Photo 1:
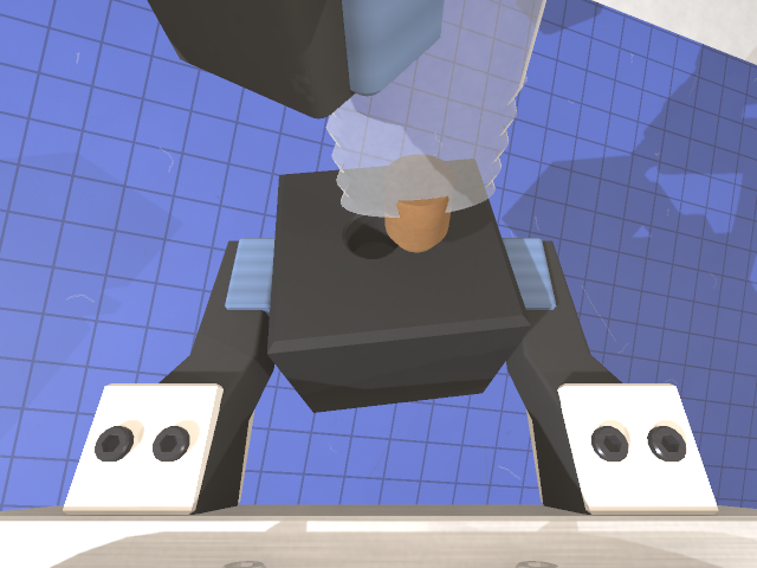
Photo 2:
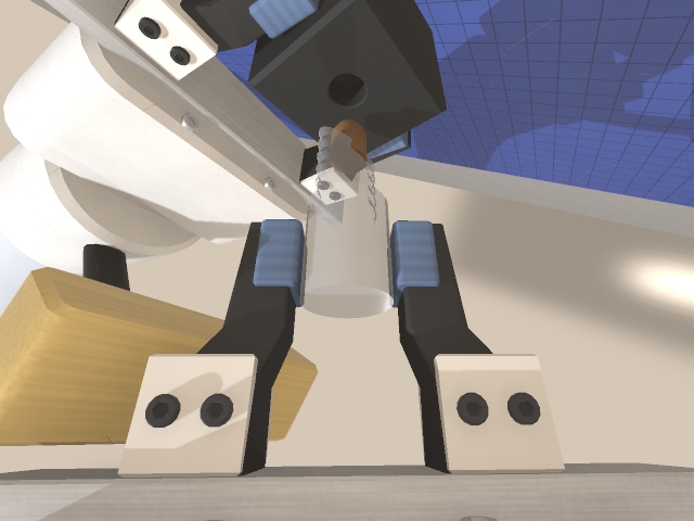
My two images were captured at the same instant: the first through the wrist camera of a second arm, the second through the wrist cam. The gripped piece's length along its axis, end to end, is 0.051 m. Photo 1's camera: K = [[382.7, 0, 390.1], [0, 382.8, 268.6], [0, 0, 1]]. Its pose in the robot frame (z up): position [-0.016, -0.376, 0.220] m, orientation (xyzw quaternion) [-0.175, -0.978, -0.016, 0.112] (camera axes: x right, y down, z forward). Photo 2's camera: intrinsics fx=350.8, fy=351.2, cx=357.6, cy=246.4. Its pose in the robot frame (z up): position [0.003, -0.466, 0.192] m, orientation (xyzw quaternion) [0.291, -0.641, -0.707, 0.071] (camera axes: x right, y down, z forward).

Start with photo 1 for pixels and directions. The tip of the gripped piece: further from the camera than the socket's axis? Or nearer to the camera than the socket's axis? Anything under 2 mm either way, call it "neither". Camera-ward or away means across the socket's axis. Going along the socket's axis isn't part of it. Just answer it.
Nearer
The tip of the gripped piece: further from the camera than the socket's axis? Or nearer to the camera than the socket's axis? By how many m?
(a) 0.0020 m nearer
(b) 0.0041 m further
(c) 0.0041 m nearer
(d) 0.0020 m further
c
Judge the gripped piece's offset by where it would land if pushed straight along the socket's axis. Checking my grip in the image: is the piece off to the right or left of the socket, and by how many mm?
Right, 7.1 mm
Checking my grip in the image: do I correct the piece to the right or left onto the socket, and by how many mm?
Left, 7.1 mm
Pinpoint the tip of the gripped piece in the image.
[416, 234]
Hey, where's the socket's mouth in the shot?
[373, 233]
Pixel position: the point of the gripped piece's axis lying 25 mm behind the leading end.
[424, 83]
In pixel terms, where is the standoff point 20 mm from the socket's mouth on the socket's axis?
[365, 138]
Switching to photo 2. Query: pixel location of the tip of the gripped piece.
[348, 129]
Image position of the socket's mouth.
[347, 91]
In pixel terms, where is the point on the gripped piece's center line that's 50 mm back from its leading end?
[346, 299]
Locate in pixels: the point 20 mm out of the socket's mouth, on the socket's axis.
[347, 147]
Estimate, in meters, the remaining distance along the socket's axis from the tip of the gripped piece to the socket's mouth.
0.0049 m
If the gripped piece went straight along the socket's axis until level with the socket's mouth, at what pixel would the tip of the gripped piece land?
[348, 117]
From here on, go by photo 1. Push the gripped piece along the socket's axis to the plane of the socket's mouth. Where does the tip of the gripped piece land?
[414, 252]
